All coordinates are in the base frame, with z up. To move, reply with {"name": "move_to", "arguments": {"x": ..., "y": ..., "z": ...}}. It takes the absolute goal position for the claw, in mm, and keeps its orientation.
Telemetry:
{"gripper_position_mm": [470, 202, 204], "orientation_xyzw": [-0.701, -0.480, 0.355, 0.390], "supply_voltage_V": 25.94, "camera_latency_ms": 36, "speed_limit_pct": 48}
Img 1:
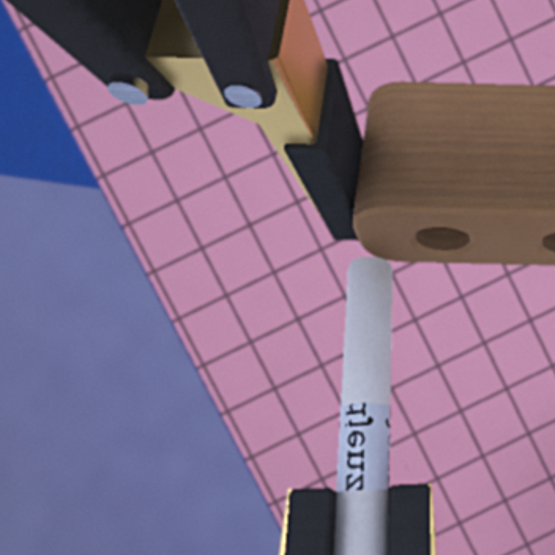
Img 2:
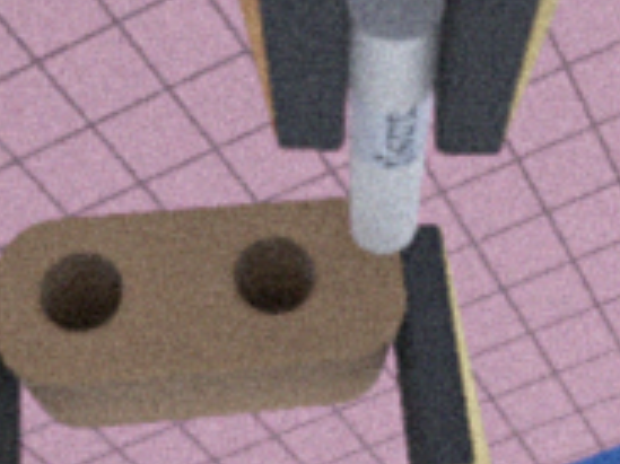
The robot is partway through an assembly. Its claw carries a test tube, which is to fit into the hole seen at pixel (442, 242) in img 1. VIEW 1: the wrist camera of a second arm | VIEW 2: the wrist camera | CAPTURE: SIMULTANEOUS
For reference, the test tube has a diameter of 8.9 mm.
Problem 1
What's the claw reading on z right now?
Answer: 204 mm
